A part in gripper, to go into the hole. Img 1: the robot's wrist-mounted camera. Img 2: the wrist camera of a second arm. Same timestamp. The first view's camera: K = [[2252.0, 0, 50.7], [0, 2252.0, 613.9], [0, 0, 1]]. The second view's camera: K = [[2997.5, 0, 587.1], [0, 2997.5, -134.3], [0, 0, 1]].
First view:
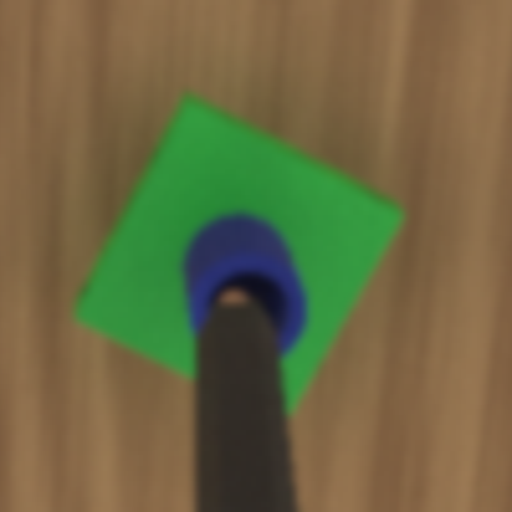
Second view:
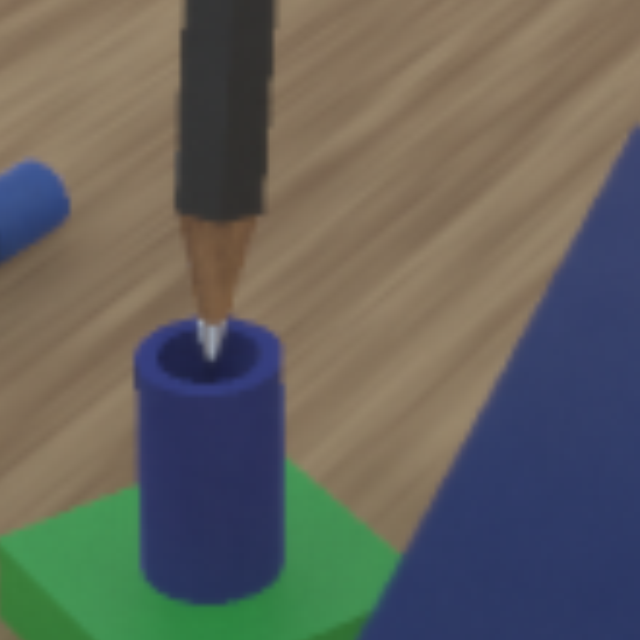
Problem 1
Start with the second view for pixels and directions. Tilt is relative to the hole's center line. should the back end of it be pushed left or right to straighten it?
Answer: left

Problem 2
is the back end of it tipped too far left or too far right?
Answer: right

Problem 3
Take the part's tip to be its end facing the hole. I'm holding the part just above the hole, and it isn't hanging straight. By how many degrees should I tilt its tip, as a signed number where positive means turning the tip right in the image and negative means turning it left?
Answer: 4°

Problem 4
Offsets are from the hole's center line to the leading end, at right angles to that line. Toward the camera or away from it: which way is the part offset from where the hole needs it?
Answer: Toward

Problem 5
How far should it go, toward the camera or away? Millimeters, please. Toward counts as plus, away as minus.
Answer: -3 mm

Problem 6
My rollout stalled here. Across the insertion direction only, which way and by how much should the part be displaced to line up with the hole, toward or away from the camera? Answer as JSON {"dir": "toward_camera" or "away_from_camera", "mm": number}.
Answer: {"dir": "away_from_camera", "mm": 3}

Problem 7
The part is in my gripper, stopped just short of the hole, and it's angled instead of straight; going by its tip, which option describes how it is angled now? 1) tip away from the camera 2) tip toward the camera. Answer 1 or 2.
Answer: 2

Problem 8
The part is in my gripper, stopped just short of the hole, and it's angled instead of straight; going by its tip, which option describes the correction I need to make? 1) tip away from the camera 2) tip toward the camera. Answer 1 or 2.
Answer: 1
